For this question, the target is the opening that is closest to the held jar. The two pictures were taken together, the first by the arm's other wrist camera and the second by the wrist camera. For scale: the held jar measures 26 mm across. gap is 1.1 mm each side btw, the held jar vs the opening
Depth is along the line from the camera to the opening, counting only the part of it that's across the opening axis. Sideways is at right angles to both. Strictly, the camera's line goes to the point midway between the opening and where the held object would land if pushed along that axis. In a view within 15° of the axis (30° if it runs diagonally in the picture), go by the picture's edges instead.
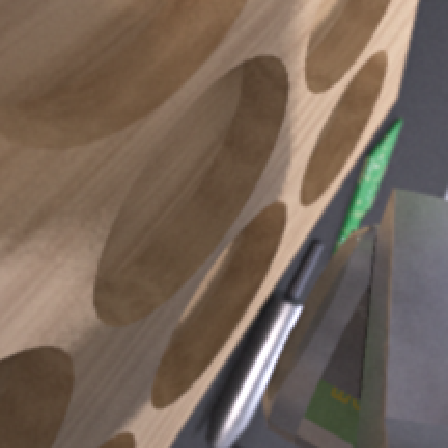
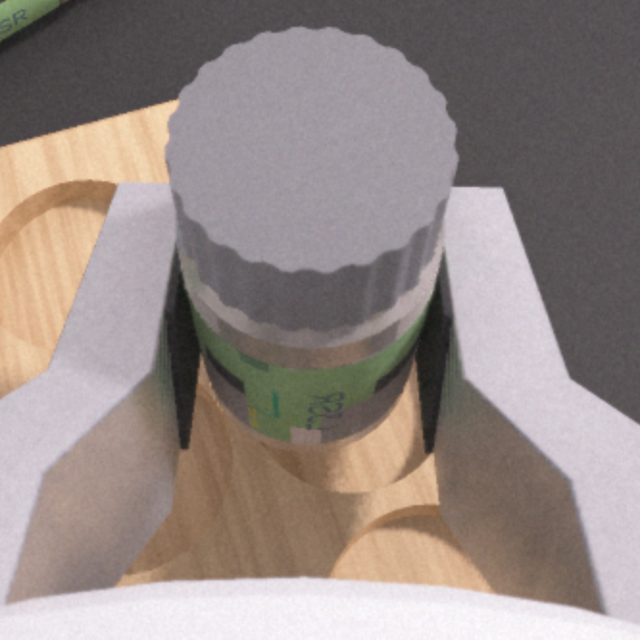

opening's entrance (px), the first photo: x=227, y=299
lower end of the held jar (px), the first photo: x=313, y=312
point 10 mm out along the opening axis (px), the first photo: x=292, y=335
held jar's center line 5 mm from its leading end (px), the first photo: x=348, y=331
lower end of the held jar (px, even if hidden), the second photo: x=308, y=354
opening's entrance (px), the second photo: x=348, y=388
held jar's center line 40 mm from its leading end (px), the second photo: x=310, y=195
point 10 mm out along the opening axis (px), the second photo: x=351, y=361
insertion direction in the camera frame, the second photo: [0.00, 0.52, 0.85]
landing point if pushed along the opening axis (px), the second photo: x=307, y=385
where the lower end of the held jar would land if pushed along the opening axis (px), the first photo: x=235, y=270
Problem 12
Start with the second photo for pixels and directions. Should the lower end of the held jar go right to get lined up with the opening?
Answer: yes
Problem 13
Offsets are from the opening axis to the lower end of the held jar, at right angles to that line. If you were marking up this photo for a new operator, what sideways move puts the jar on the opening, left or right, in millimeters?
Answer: Right, 5.6 mm
